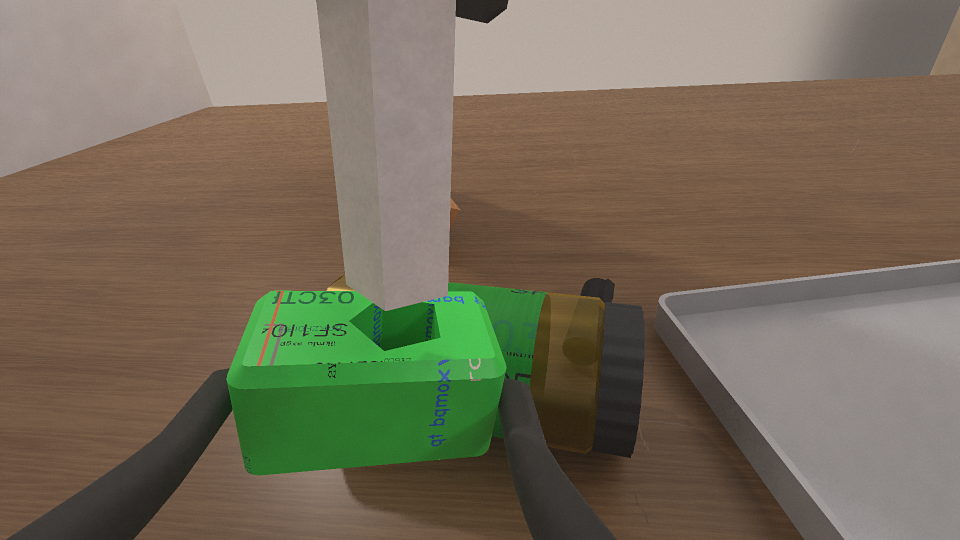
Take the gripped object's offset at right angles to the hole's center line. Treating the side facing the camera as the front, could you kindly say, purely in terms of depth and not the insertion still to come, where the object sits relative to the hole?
In front of it
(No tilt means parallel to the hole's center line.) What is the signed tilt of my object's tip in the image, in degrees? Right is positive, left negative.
4°
